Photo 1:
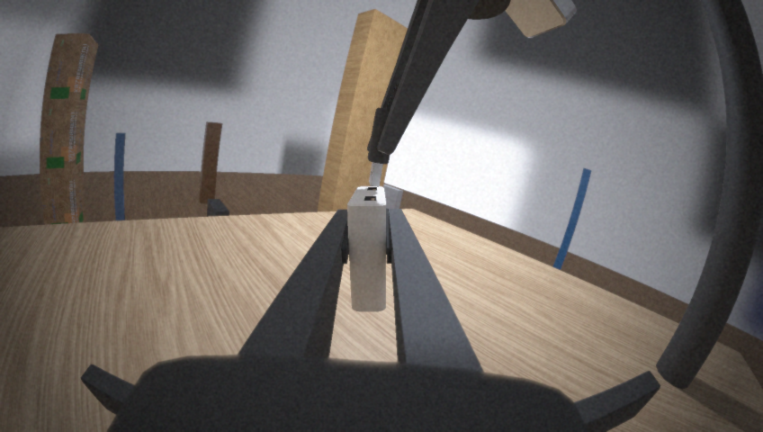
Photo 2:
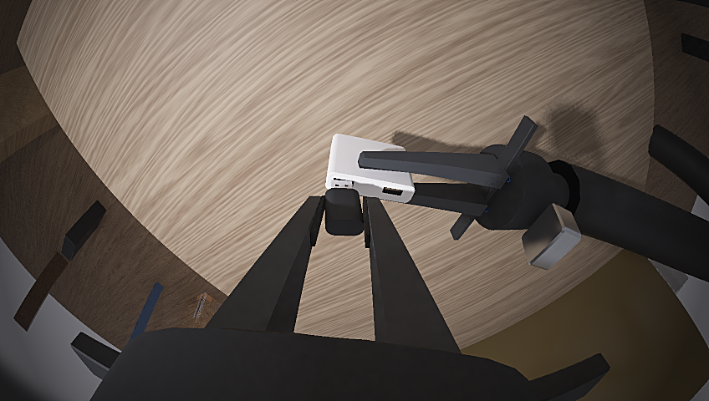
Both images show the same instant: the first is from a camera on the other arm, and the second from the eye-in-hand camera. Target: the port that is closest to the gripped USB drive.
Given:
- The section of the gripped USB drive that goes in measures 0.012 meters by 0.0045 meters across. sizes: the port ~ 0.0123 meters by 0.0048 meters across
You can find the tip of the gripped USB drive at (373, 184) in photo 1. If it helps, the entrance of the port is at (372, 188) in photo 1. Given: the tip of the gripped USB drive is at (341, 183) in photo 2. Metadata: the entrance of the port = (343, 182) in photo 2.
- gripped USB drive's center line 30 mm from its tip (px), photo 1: (383, 126)
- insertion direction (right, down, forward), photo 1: [0.00, 0.98, 0.22]
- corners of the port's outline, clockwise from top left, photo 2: (333, 177), (354, 181), (352, 187), (332, 183)
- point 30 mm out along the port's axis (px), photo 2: (340, 221)
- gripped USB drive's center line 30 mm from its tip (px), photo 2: (344, 216)
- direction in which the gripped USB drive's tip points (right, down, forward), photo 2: [-0.09, -0.59, 0.81]
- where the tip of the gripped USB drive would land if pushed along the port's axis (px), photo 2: (341, 181)
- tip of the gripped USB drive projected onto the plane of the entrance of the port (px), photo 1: (373, 188)
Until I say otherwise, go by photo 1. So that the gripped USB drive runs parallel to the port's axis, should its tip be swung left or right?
right
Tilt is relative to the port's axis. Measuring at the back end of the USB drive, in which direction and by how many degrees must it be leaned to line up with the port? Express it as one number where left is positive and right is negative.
+10°
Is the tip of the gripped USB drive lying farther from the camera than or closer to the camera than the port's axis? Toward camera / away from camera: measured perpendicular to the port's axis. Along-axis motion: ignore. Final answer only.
farther
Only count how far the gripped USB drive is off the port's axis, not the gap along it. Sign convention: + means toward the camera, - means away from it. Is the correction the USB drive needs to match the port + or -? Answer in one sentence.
The correction is +.
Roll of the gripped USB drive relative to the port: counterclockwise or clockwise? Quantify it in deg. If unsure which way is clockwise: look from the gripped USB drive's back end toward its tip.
counterclockwise, 6°
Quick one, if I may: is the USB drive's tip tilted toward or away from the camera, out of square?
Away
